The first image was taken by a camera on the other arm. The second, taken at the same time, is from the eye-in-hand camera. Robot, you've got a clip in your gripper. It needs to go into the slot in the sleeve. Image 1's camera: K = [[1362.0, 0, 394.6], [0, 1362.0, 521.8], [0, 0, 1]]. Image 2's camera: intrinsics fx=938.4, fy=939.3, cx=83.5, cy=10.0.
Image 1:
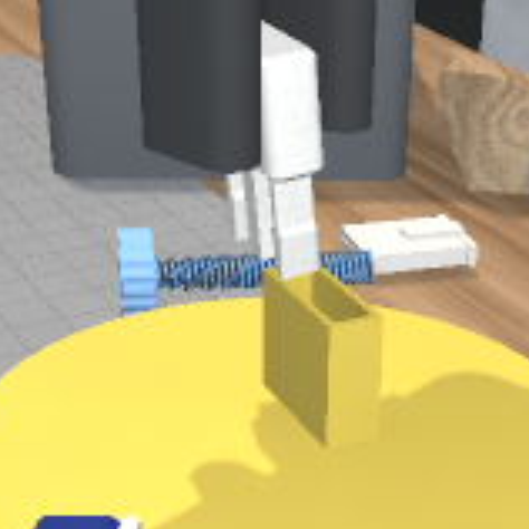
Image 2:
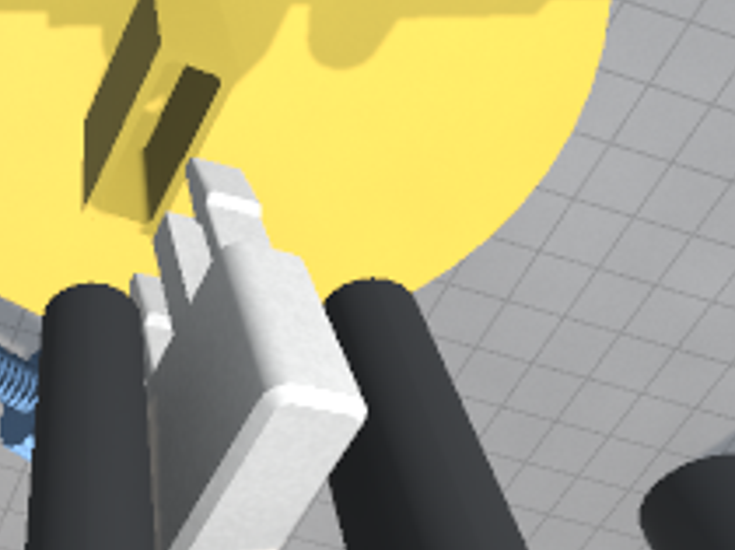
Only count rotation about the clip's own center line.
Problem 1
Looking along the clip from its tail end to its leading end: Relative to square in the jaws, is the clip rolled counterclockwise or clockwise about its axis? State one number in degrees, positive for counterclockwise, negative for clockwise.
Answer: -22
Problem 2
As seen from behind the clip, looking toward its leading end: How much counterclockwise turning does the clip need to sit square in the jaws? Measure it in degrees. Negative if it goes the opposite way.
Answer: 22
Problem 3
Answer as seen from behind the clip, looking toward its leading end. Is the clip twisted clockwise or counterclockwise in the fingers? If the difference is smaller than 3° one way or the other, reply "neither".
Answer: Clockwise
